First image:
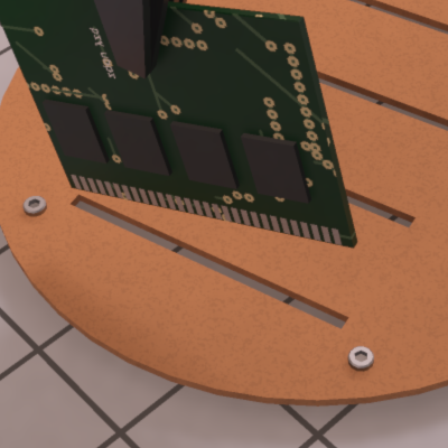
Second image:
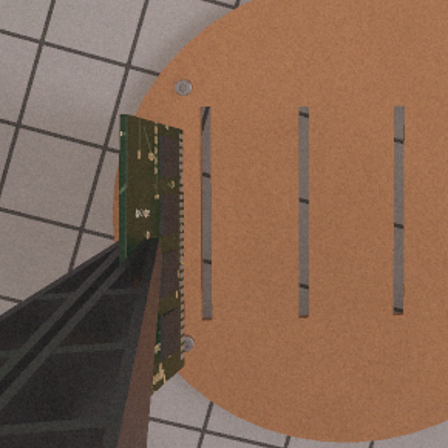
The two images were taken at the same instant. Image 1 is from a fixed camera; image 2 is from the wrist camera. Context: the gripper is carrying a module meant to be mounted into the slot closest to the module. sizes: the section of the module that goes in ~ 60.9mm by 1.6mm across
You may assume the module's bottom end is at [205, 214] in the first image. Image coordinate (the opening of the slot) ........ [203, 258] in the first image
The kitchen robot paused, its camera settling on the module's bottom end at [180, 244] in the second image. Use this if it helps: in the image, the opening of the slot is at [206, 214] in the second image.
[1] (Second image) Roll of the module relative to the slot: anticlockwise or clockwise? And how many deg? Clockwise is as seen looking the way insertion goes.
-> 3 degrees anticlockwise
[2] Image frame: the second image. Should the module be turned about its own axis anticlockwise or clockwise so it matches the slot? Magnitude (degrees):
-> 3 degrees clockwise
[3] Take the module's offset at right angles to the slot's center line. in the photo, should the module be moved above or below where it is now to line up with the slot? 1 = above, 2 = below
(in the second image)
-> 1
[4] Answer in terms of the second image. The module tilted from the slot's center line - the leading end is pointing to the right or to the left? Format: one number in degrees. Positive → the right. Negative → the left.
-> -1
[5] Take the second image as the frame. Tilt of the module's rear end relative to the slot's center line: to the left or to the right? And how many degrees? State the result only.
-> 1 degree right
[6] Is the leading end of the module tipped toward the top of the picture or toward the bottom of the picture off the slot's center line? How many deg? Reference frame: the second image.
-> 13 degrees down
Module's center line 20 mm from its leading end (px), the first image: [176, 128]
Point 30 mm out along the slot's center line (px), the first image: [190, 151]
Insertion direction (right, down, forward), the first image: [0.04, 0.67, 0.74]
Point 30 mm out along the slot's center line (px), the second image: [176, 245]
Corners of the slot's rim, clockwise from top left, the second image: [199, 106], [210, 106], [212, 320], [201, 320]
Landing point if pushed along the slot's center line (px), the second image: [197, 226]
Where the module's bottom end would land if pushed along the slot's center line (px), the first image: [212, 273]
